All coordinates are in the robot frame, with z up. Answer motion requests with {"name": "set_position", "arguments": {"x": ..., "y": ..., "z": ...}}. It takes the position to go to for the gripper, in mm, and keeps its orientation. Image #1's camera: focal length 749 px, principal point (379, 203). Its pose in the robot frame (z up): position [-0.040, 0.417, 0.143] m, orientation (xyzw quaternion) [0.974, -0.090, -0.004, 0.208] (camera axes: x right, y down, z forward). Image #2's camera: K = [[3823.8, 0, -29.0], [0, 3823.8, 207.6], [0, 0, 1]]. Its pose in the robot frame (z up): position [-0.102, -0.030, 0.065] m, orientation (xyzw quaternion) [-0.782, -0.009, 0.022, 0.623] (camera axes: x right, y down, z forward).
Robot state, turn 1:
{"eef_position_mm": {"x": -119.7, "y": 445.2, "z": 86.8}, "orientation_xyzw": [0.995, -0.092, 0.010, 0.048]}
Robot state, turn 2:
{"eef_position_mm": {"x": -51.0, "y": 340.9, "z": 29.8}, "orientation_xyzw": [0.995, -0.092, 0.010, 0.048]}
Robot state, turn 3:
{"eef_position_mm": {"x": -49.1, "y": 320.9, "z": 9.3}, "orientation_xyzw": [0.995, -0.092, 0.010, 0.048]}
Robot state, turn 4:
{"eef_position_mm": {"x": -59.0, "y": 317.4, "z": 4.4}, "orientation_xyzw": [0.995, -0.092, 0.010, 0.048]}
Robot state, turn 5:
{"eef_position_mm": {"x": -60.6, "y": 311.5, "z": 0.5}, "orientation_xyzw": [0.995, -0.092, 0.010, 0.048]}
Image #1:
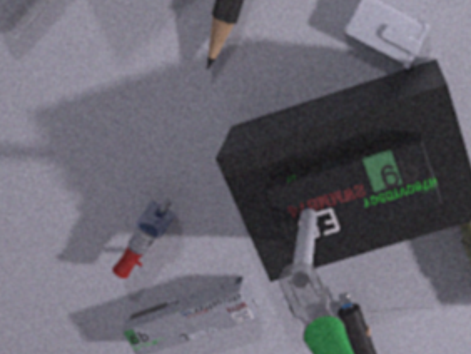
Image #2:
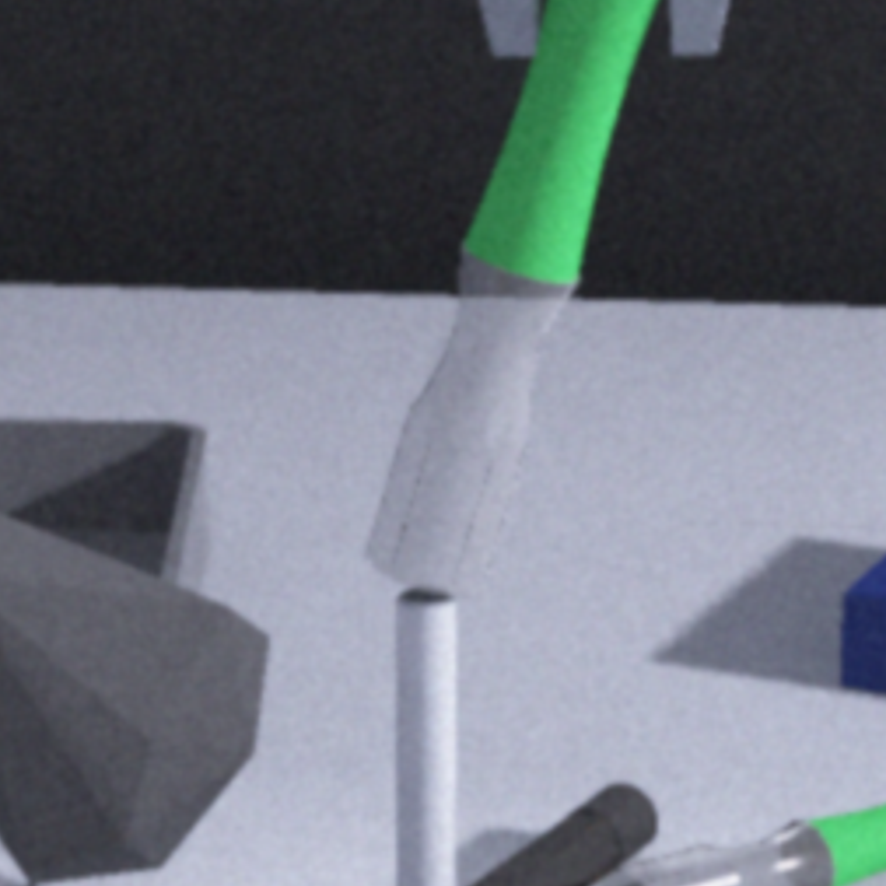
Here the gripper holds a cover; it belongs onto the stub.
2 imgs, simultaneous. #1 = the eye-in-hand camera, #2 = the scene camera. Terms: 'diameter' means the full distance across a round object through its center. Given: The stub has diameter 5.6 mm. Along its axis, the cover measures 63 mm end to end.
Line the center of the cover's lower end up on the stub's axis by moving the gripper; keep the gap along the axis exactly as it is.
{"name": "set_position", "arguments": {"x": -60.5, "y": 309.8, "z": 0.5}}
